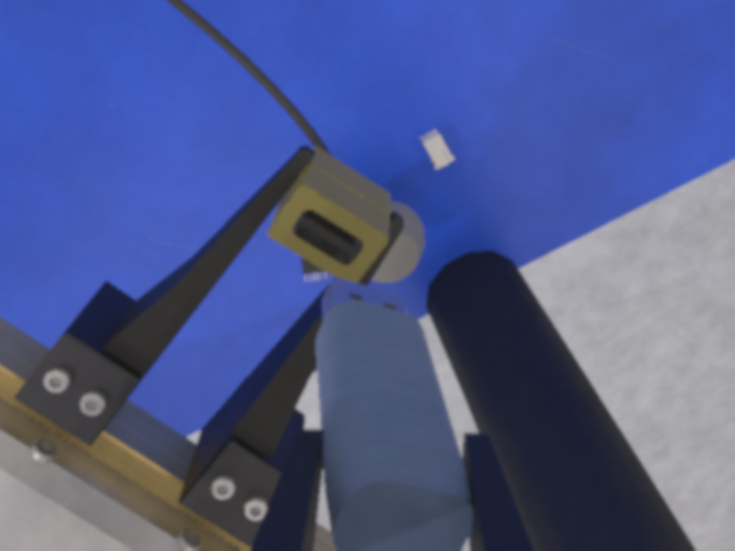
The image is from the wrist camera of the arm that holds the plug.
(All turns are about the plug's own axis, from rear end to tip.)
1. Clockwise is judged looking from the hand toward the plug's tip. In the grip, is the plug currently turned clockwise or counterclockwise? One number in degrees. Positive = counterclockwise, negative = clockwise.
-20.6
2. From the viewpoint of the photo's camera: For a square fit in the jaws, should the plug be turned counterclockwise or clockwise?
counterclockwise
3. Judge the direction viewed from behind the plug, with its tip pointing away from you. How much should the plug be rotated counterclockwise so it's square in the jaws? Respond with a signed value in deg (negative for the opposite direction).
20.6
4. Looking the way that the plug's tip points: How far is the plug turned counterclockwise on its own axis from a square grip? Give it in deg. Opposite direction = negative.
-20.6
